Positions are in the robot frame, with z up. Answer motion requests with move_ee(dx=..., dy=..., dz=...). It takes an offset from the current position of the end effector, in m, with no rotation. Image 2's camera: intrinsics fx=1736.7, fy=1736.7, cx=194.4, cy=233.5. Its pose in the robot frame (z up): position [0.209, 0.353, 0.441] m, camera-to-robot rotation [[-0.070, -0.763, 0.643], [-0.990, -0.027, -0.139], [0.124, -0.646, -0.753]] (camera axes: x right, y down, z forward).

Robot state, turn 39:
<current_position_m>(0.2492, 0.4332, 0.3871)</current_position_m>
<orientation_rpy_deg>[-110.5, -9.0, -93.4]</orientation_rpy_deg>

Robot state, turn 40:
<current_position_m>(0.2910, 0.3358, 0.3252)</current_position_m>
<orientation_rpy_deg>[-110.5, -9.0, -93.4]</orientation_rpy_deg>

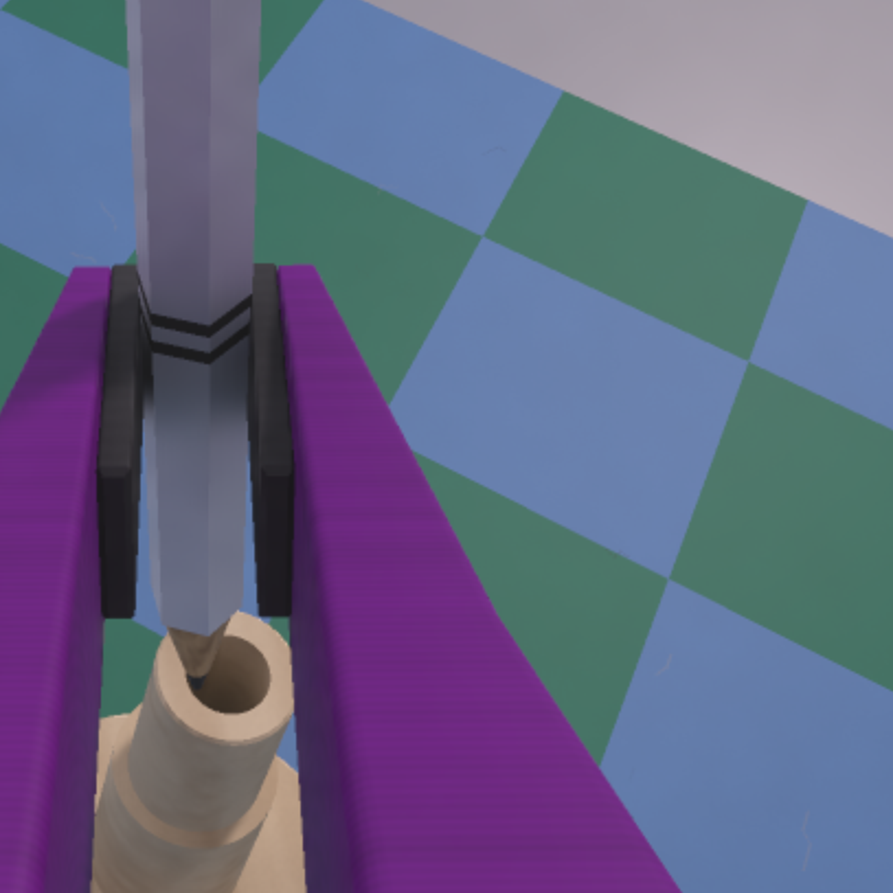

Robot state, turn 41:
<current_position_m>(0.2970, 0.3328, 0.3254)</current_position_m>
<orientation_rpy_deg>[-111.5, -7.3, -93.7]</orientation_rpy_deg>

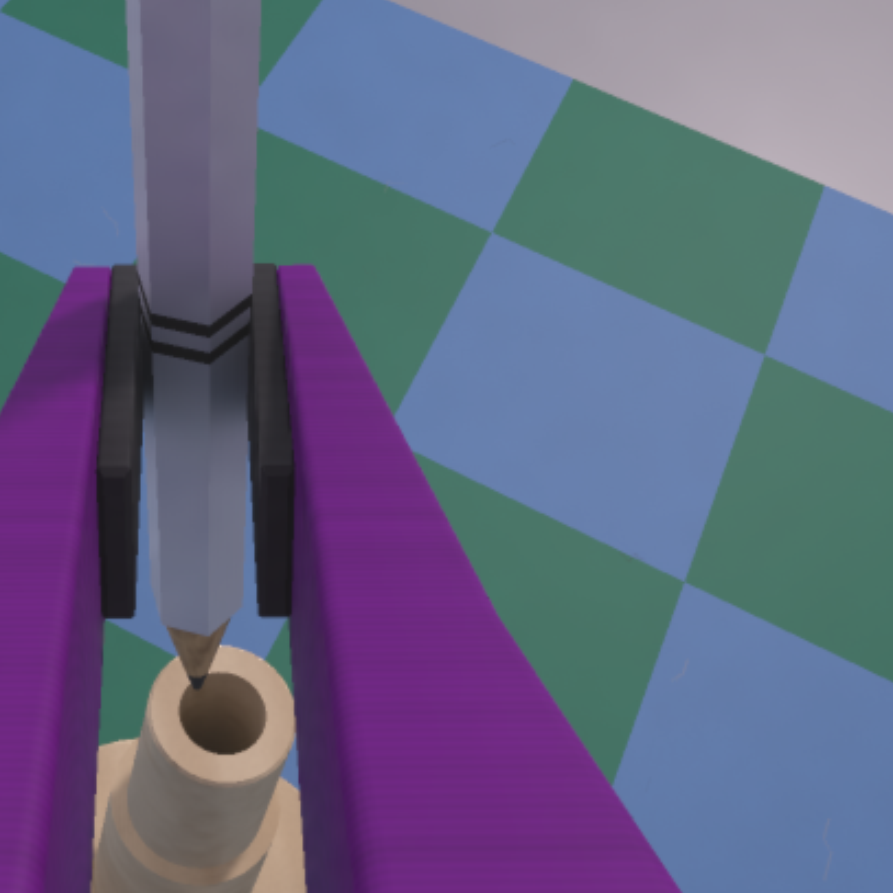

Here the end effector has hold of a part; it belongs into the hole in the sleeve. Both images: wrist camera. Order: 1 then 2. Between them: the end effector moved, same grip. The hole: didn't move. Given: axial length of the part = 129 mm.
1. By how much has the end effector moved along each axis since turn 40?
(0.0060, -0.0030, 0.0002)

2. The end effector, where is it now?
(0.2970, 0.3328, 0.3254)

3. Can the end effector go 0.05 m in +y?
move_ee(dx=0.0000, dy=0.0500, dz=0.0000)
